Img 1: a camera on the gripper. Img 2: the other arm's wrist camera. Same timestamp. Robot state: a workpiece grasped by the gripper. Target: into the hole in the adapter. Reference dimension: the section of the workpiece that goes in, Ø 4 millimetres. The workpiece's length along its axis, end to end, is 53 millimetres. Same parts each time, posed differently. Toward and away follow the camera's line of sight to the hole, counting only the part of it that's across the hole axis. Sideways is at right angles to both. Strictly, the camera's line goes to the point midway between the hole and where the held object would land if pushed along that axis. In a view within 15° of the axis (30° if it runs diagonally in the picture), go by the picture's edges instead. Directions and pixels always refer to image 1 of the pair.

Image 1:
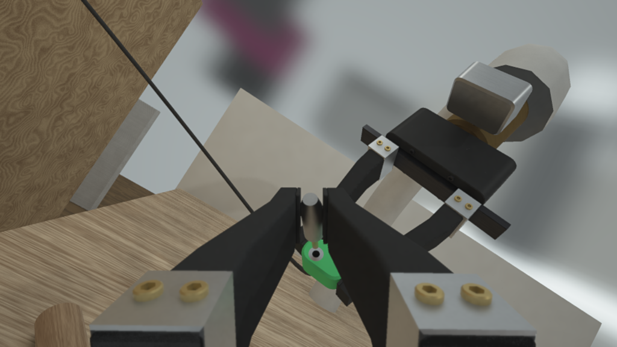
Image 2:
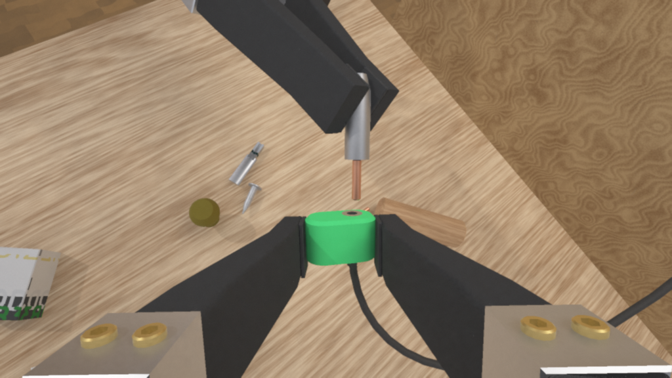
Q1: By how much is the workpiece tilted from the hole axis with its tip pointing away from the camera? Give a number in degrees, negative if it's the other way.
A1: 2
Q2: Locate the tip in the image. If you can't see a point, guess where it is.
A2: (315, 246)
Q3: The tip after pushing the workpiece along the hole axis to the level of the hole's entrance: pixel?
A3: (315, 250)

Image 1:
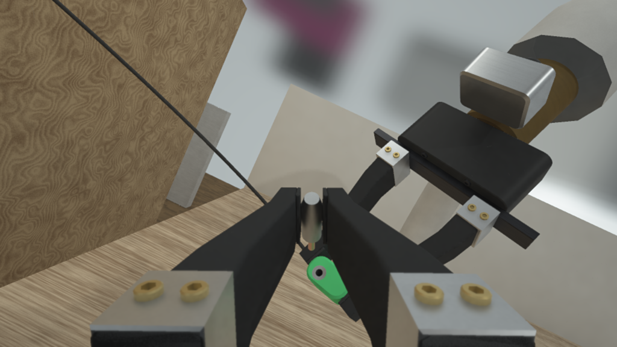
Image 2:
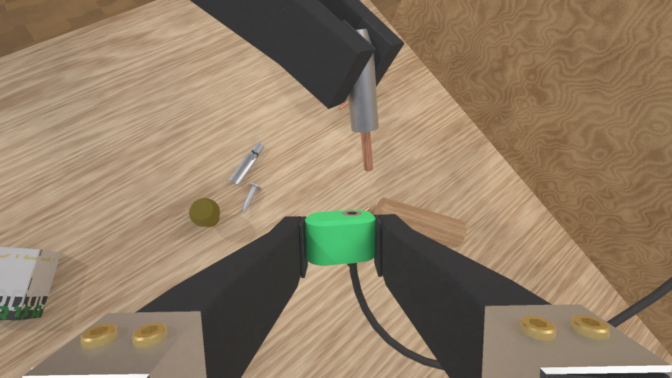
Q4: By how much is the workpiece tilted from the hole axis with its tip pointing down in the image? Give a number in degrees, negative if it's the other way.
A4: 3
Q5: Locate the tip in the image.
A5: (311, 247)
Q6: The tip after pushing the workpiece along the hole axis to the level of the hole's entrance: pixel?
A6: (319, 259)

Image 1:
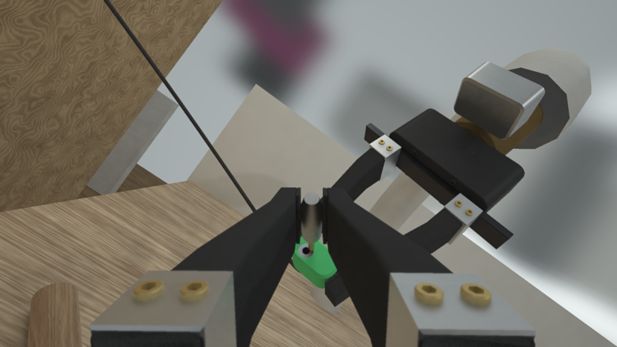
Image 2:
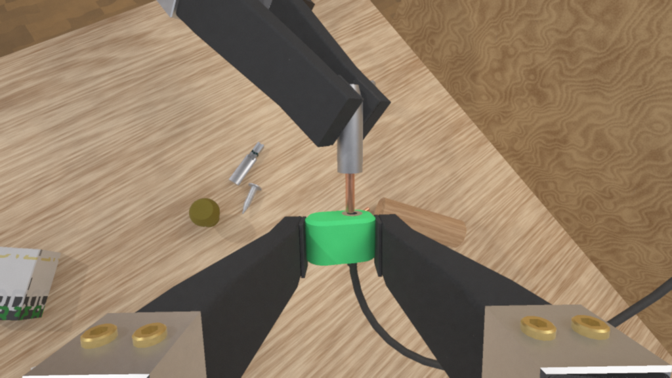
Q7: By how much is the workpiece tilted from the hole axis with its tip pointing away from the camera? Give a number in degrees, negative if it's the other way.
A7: 0
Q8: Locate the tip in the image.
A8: (311, 247)
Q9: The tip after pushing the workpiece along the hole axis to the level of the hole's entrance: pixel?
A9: (311, 248)

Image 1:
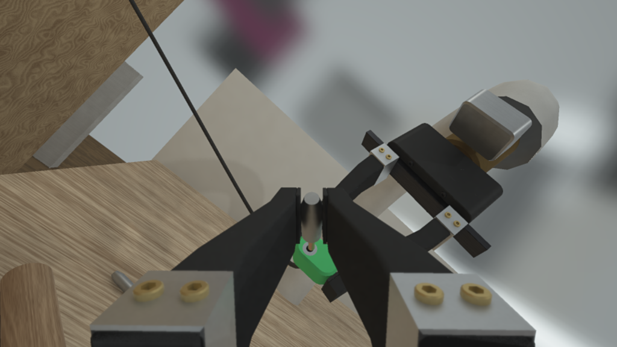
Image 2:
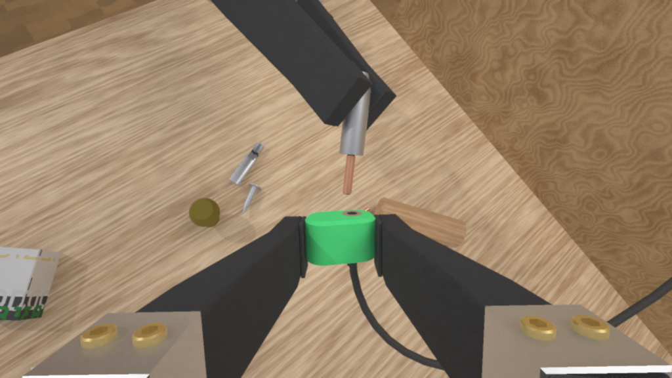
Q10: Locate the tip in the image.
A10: (311, 247)
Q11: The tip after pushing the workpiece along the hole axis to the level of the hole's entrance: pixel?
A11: (309, 253)

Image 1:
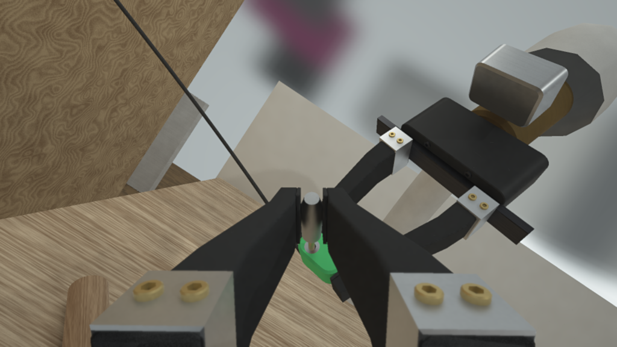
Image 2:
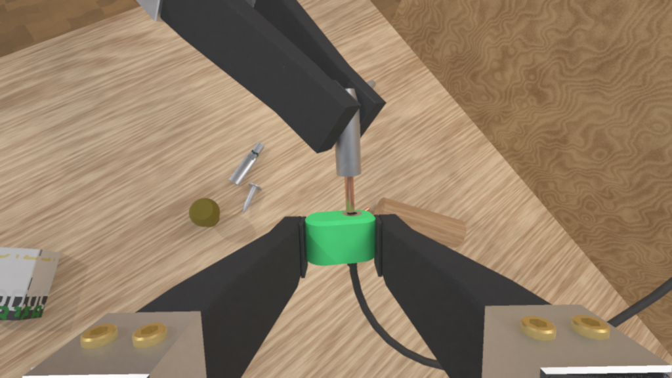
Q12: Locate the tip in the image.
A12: (311, 247)
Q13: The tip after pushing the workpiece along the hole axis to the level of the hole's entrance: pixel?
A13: (311, 248)
